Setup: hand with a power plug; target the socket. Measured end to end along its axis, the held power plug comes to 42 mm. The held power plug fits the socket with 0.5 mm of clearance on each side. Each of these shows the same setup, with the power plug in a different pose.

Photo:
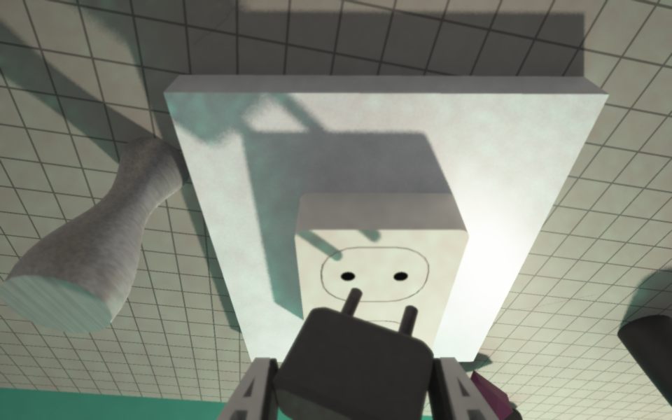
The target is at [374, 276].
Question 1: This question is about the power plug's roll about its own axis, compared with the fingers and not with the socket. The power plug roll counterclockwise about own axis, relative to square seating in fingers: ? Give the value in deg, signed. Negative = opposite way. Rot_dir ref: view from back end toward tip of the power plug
0
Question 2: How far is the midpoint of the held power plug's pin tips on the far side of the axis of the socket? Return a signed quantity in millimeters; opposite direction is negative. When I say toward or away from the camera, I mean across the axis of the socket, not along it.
-0.9
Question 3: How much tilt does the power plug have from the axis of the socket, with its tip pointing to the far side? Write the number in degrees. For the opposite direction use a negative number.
4

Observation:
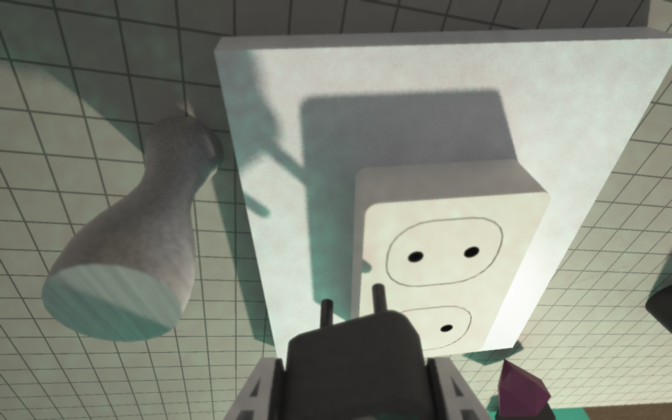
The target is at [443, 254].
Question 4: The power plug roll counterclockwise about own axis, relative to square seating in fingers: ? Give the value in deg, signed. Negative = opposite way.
27
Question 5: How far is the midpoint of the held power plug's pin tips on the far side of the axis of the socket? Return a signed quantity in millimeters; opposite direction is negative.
3.1
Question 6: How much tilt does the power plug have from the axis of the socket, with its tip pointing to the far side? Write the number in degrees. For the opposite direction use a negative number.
0

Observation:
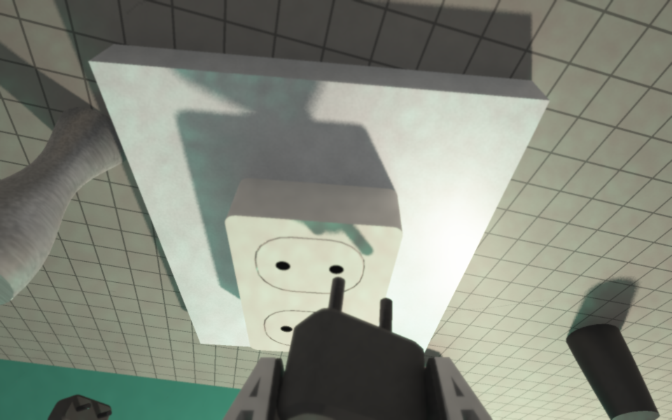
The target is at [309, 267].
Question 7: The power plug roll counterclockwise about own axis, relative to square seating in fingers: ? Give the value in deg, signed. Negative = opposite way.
-31
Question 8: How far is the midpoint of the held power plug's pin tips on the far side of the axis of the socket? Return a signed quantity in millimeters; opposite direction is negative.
-1.9
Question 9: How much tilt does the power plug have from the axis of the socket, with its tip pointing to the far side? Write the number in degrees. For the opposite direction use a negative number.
-4

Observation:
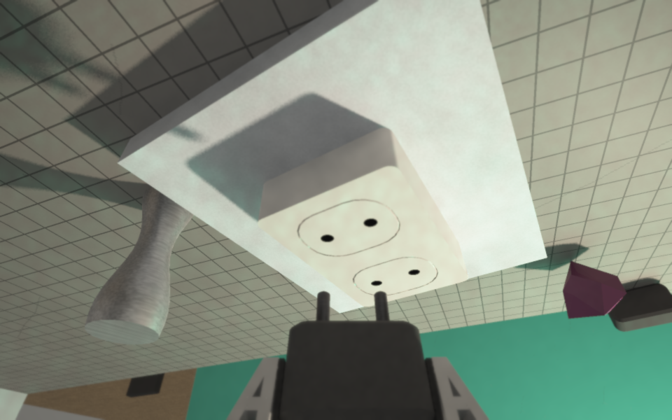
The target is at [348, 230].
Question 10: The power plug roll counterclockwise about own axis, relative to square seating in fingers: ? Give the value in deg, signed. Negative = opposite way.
0
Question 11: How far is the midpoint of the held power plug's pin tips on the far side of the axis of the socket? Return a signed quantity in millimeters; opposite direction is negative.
0.4
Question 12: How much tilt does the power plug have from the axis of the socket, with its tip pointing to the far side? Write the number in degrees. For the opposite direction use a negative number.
10

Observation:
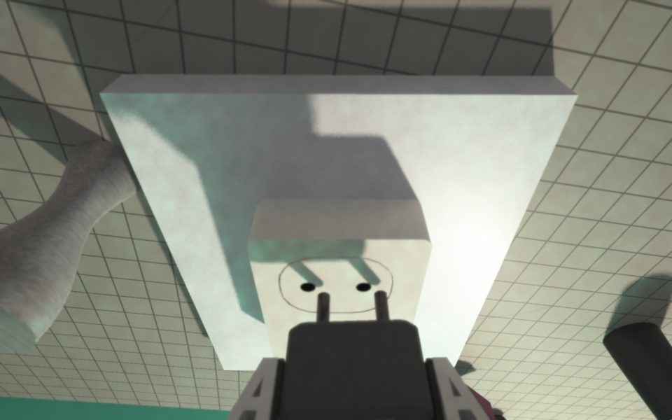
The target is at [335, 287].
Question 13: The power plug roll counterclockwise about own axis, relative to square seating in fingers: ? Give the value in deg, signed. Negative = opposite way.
3
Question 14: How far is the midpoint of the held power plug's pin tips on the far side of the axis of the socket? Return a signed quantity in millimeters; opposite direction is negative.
0.7
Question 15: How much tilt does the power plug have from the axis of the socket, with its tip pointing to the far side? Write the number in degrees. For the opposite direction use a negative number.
0

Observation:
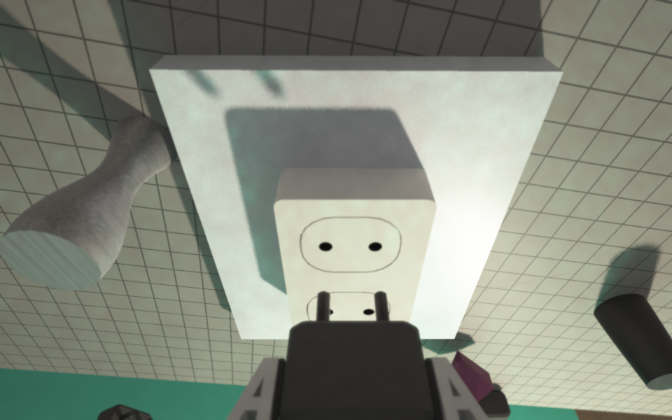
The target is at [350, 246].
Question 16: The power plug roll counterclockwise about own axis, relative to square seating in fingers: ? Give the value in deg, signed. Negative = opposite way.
0
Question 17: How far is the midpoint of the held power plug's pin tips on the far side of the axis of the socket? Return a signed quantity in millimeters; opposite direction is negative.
0.0
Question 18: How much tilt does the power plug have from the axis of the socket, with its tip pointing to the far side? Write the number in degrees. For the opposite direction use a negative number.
0

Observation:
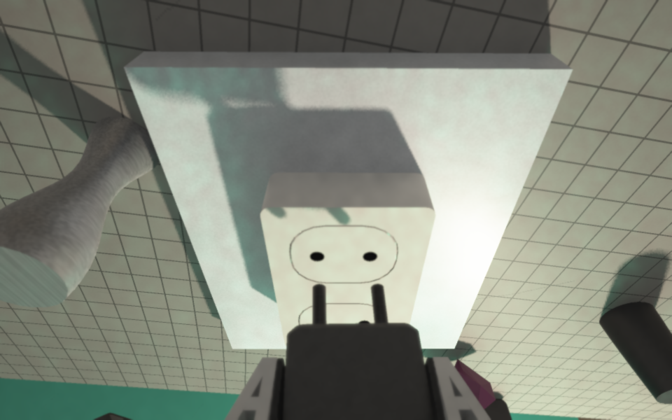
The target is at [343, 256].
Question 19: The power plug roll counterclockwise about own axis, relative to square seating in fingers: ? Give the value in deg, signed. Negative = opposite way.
-5
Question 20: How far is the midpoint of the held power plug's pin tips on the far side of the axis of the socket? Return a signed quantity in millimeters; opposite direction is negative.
-1.5
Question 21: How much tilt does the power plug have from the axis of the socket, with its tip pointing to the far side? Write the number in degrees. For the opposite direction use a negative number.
-12
